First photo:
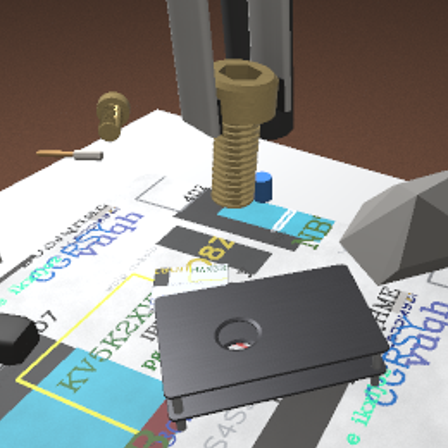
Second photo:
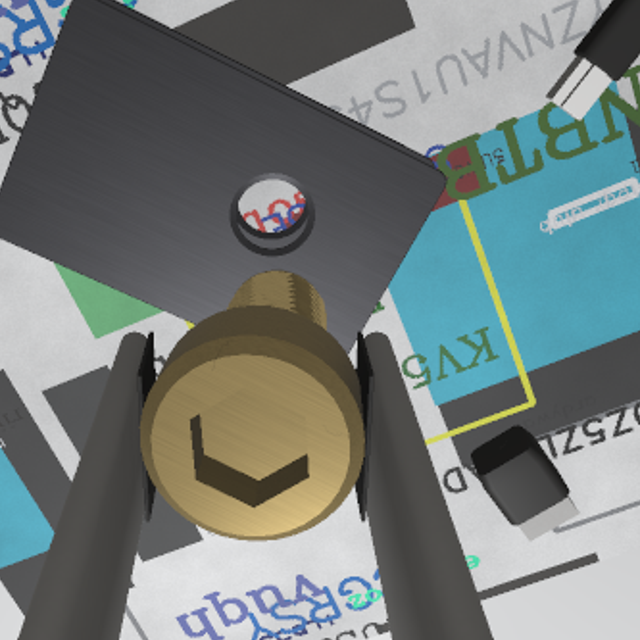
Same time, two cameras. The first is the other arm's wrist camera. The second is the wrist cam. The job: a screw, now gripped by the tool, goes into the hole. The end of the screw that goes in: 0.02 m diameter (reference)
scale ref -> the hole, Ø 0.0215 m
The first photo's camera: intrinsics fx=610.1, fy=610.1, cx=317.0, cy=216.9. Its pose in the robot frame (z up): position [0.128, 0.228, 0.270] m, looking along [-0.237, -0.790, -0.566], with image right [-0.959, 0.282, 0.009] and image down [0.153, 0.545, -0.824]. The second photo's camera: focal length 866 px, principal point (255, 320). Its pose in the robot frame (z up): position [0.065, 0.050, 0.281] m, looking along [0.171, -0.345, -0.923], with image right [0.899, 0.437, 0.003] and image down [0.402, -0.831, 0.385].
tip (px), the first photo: (232, 197)
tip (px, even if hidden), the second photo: (277, 315)
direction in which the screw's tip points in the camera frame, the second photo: [0.09, -0.30, 0.95]

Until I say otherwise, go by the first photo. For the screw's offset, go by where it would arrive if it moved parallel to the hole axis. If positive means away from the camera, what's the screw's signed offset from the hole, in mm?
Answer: -3.2 mm
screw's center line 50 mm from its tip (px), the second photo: (256, 418)
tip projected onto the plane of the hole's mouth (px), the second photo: (269, 201)

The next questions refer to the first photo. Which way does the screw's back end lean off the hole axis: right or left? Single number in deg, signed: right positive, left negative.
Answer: 7

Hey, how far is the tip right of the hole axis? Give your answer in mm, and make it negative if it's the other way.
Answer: 3.1
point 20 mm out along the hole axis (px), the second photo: (273, 235)
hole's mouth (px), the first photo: (238, 333)
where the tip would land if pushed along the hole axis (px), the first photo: (244, 337)
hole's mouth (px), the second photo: (272, 215)

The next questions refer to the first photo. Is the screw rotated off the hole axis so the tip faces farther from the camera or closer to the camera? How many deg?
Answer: farther, 1 degree
